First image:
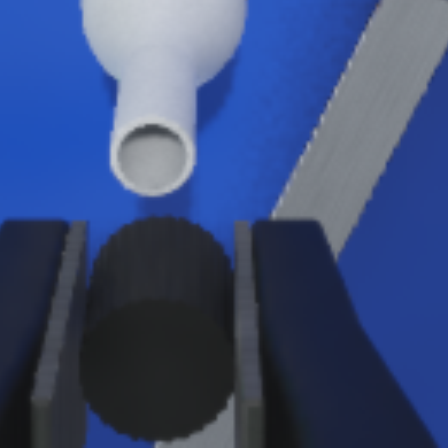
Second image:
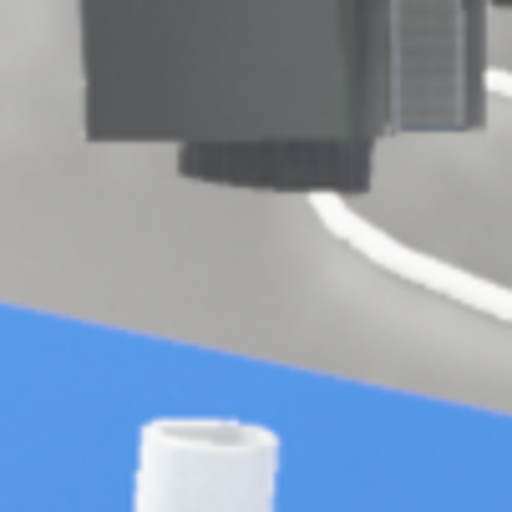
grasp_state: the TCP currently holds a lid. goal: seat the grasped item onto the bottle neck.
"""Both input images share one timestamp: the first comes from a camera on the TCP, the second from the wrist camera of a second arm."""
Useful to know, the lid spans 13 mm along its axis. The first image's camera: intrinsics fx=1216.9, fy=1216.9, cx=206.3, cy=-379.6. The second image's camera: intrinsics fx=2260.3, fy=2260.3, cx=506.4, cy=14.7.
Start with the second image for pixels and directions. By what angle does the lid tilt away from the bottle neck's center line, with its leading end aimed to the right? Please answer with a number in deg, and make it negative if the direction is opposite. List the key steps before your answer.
Leading end at [273, 182]
10 mm back along its center line: [286, 58]
If it were straight, that would be at [286, 58]
The difference has a component of 0.0 px to the left
At about 12.56 px/mm, that's 0.0 / 12.56 = 0.0 mm
Its back end leans asin(0.0 / 10) = 0° that way
Answer: 0

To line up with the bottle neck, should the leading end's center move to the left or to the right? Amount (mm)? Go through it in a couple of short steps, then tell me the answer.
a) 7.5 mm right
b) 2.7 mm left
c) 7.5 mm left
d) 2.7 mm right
Leading end at [273, 182], bottle neck at [211, 433]
Gap along the axis ≈ 20.3 mm
Pushed straight on, it lands at [246, 434]
Its miss has a component of 34.6 px to the right
Scale that way ≈ 12.61 px/mm
Offset = 34.6 / 12.61 = 2.7 mm
Answer: b

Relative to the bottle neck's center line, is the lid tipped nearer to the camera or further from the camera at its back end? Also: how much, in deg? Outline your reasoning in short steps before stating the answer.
If it were straight, the lid would be seen about 85° from end-on
It's seen about 85° from end-on
Its back end leans 85 - 85 = 0°
Answer: 0°

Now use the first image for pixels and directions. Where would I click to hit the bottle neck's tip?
[152, 156]

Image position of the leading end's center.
[162, 281]

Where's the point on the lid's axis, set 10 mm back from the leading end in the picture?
[158, 348]

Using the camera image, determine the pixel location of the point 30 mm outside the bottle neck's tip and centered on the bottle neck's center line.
[138, 326]

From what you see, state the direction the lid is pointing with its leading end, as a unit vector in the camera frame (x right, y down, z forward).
[0.00, -0.12, 0.99]

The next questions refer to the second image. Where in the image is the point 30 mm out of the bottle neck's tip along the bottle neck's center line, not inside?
[251, 58]

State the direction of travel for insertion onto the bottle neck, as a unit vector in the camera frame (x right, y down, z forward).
[-0.11, 0.99, 0.00]

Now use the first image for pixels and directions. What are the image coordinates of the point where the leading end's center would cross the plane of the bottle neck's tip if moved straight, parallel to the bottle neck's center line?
[168, 173]

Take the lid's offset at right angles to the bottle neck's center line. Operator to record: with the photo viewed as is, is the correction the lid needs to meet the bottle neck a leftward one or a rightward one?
Leftward

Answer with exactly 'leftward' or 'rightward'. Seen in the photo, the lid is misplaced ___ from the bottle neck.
rightward

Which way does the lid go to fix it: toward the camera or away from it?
Toward the camera, 2.0 mm.
